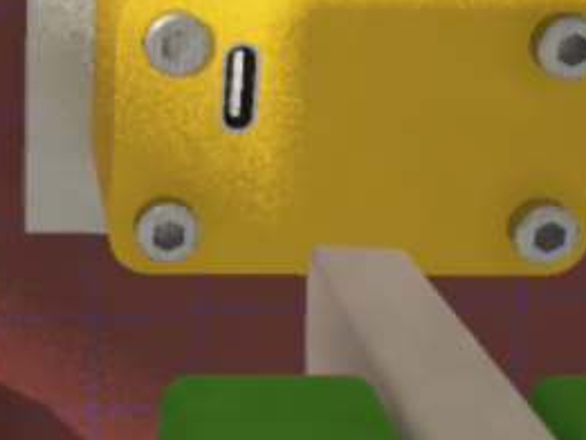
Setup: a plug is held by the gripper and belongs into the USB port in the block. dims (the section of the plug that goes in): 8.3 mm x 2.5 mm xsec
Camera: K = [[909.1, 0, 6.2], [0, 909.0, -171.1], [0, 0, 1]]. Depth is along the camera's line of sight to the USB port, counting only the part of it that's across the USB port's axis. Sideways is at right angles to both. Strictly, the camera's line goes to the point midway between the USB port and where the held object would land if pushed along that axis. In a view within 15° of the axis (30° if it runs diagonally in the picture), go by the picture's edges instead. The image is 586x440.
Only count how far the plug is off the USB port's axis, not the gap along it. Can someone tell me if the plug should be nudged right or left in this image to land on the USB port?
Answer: It should be nudged right.
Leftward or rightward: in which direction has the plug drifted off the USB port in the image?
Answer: Leftward
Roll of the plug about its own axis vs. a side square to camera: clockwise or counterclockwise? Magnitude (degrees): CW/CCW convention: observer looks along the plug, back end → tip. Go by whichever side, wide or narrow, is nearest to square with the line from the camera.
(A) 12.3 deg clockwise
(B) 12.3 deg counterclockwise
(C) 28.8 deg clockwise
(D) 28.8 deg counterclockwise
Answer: C
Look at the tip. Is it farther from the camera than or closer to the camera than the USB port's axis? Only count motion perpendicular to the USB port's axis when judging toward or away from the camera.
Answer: Farther
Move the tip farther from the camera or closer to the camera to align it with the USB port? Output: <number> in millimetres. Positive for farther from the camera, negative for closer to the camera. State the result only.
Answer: -1
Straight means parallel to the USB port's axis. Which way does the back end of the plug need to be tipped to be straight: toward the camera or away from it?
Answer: The back end needs to be tipped away from the camera.
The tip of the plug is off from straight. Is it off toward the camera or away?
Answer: away
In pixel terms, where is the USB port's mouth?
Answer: x=239, y=87
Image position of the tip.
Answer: x=324, y=310
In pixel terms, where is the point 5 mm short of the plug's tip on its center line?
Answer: x=345, y=351
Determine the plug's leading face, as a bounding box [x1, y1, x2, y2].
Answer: [304, 249, 343, 372]
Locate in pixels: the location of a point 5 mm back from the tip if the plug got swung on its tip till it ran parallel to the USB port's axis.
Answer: x=353, y=366
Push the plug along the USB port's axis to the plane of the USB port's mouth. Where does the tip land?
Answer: x=220, y=112
